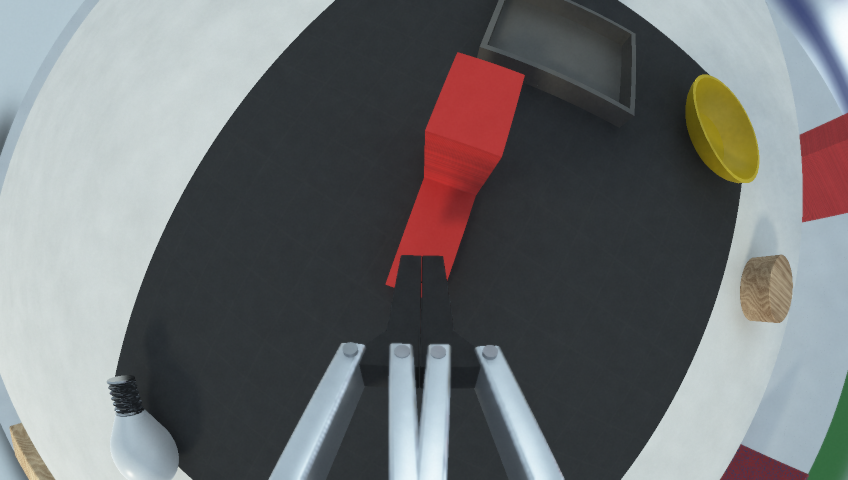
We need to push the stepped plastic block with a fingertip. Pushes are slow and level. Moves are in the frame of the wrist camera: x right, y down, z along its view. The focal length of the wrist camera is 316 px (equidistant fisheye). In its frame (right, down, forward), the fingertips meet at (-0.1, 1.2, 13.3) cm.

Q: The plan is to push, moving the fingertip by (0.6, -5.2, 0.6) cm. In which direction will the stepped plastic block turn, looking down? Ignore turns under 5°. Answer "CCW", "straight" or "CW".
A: CW
